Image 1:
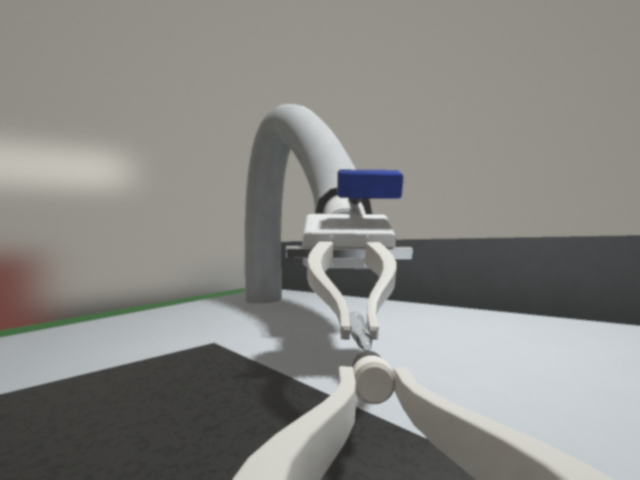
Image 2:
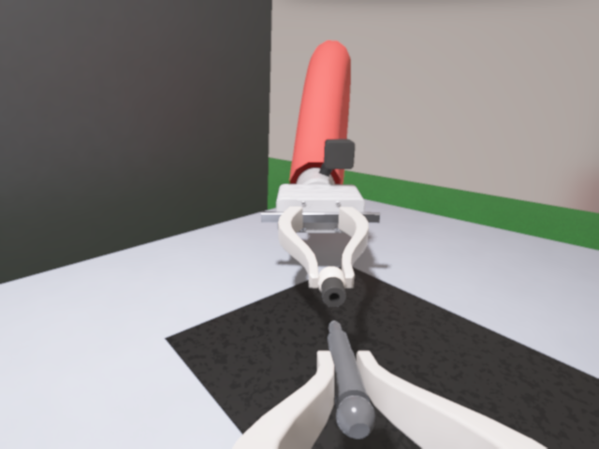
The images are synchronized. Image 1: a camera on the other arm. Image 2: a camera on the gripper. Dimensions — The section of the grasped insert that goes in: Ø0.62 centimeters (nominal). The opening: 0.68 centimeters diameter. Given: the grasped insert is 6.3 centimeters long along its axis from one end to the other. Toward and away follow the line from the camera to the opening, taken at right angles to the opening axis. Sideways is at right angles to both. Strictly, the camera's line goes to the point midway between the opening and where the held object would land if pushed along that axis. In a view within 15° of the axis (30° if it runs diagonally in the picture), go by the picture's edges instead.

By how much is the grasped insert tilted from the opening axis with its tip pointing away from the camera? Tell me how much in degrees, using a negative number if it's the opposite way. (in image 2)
2

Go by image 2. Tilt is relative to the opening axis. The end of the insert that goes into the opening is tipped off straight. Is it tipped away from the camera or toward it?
away

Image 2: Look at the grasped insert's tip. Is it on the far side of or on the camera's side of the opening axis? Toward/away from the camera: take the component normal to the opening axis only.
Camera's side

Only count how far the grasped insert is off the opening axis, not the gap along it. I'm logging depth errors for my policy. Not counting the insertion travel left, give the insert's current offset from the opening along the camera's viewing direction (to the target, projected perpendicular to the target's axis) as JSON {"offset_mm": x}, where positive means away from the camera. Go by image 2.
{"offset_mm": -1.9}

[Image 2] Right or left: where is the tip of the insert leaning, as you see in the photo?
left

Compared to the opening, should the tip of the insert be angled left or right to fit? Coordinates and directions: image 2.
Right.

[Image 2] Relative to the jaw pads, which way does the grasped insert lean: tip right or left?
Left
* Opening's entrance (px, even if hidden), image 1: [368, 365]
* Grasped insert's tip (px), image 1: [367, 347]
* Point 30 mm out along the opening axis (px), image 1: [361, 348]
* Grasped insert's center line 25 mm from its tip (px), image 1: [361, 334]
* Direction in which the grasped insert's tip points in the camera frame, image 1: [0.03, 0.02, -1.00]
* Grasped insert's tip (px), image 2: [333, 323]
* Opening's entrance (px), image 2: [334, 297]
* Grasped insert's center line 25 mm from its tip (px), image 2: [341, 356]
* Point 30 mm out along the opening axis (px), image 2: [339, 329]
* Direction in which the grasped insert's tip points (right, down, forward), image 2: [-0.05, -0.33, 0.94]
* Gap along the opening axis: 26.8 mm
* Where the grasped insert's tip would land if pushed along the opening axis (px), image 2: [329, 295]
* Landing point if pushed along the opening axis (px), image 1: [374, 362]

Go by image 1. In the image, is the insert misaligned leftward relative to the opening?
No

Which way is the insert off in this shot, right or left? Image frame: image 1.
It's off to the right.
